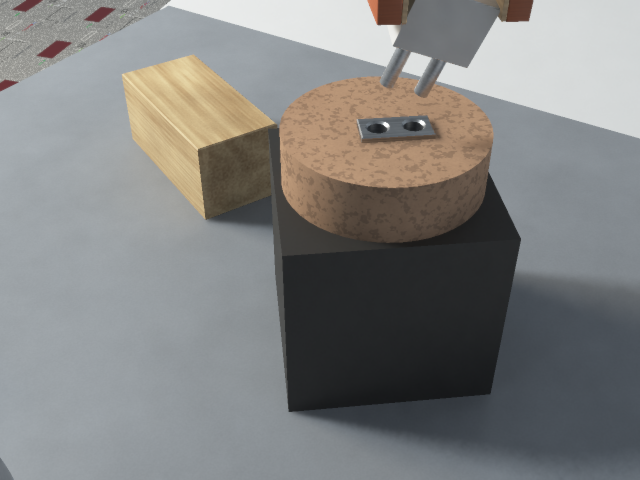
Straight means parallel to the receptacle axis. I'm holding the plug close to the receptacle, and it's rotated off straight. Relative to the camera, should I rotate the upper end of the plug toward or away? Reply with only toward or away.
away

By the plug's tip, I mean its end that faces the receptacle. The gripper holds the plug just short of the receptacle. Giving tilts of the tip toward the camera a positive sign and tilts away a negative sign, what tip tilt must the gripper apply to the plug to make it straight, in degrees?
+3°

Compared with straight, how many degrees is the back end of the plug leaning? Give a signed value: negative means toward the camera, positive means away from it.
-3°

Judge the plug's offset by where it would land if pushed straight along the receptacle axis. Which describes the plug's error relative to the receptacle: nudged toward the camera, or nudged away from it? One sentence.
It's nudged toward the camera.

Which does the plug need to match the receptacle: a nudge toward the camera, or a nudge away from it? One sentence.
It needs a nudge away from the camera.

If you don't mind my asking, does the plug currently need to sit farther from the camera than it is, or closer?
farther

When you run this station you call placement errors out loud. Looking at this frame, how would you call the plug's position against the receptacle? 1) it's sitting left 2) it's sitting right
2

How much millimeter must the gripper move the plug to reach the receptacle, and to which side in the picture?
1.8 mm to the left

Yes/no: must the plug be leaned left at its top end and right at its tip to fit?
yes

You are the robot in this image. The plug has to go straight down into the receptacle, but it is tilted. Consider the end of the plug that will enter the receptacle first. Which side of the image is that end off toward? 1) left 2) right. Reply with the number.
1
